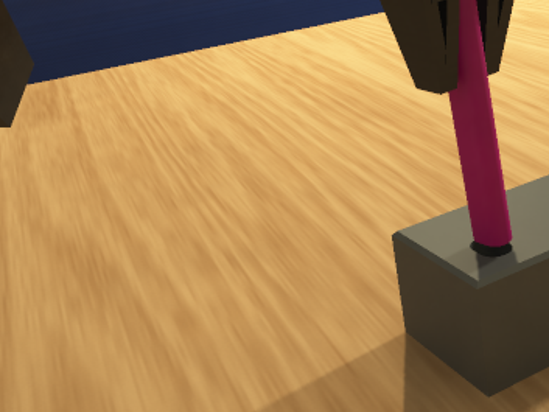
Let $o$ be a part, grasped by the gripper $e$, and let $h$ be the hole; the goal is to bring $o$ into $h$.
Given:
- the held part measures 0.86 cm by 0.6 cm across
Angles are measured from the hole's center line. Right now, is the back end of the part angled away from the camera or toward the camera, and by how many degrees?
Toward the camera, 2 degrees
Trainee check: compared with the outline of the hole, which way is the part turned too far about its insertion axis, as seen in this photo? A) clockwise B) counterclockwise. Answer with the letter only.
B
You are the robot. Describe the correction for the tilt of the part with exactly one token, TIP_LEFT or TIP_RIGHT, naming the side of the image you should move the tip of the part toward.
TIP_LEFT
